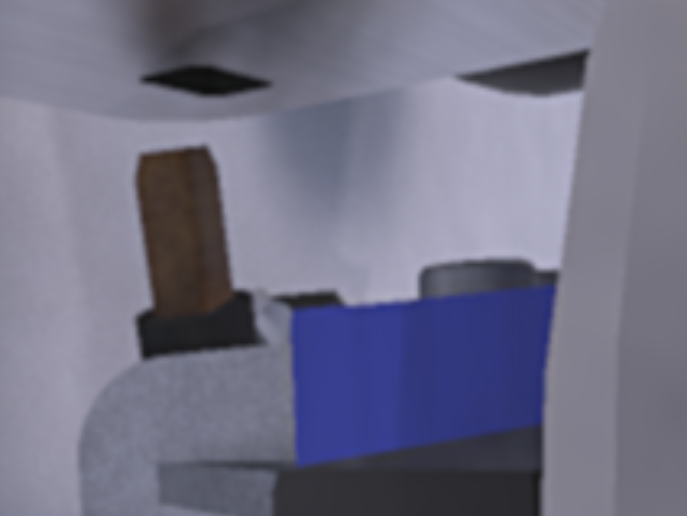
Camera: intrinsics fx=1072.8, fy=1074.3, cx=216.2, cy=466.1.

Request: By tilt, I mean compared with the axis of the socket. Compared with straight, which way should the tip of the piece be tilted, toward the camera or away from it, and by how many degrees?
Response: Away from the camera, 9°
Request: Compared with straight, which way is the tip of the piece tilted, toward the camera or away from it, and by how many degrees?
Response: Toward the camera, 9°
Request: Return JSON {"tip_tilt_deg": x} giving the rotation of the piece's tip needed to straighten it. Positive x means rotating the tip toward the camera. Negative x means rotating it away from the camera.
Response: {"tip_tilt_deg": -9}
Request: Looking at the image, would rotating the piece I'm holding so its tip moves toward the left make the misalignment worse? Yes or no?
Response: Yes
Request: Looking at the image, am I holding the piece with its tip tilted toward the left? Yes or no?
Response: Yes
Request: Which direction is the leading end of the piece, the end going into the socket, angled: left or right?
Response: left
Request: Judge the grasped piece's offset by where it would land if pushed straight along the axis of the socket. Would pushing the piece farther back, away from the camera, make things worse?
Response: Yes
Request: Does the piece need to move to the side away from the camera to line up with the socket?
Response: No
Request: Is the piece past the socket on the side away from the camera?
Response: Yes
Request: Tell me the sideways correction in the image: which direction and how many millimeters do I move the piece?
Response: Right, 2.9 mm
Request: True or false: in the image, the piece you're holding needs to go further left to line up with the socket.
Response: False
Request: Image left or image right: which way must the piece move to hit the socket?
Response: Image right
